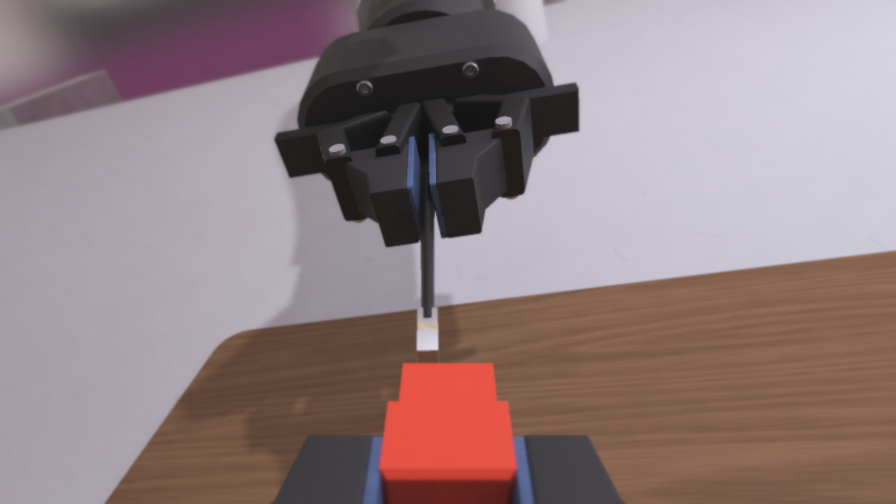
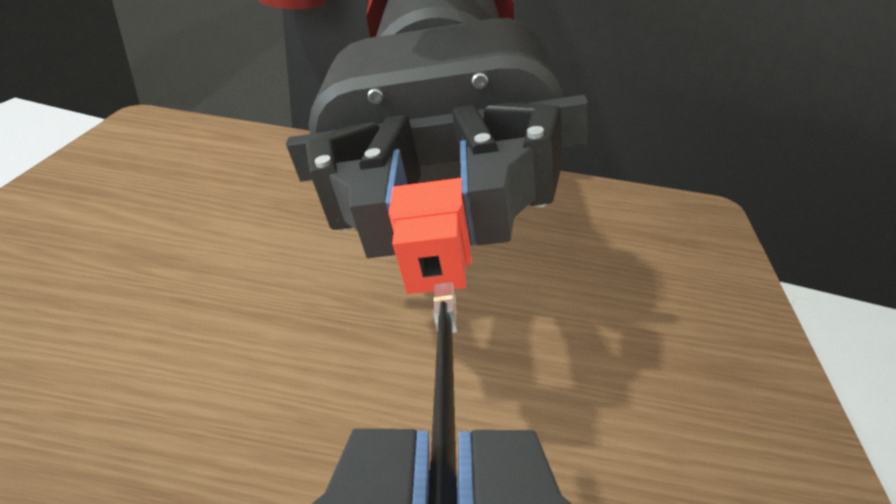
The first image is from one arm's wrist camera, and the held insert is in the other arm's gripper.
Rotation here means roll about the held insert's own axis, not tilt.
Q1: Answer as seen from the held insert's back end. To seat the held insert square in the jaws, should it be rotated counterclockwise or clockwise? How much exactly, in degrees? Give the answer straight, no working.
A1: Clockwise, 9.9 degrees
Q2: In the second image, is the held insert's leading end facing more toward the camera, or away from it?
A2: Away
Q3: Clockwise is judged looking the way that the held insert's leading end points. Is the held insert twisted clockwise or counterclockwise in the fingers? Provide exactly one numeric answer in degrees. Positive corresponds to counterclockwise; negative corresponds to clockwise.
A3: 9.9
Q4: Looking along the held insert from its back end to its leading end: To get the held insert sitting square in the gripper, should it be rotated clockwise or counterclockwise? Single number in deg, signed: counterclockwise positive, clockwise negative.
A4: -9.9
